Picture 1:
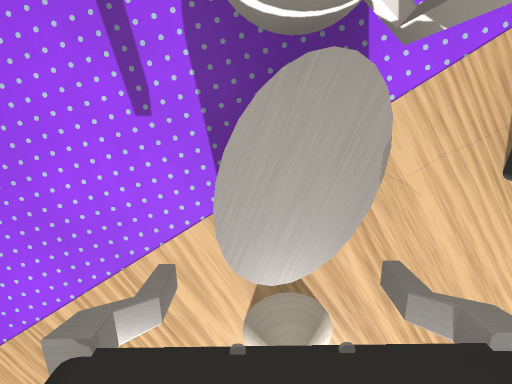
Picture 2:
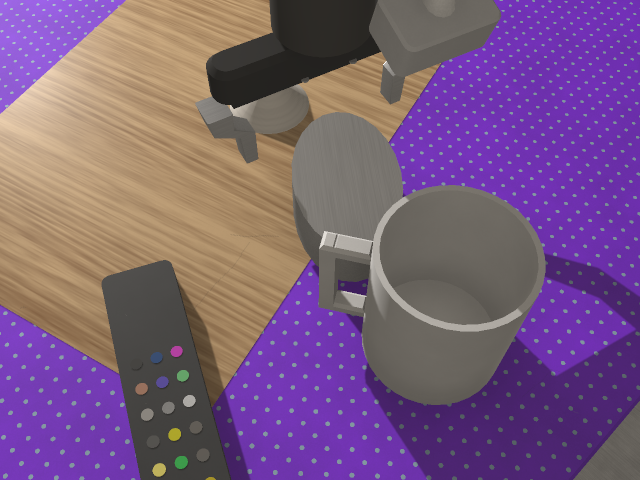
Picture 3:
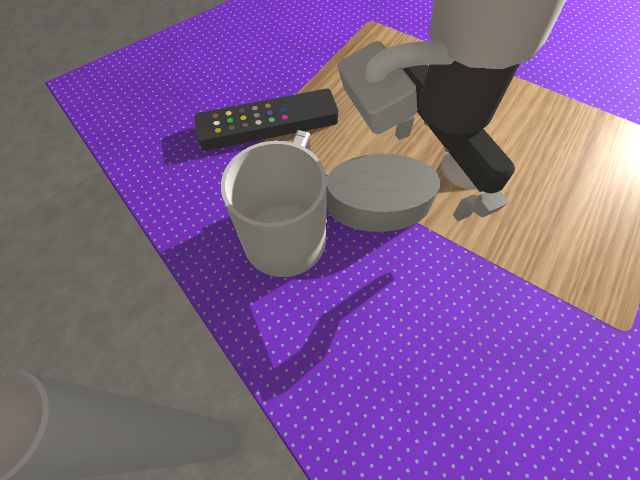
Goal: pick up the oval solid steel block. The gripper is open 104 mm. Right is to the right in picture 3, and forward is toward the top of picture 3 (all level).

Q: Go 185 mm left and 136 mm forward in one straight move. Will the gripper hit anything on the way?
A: Yes
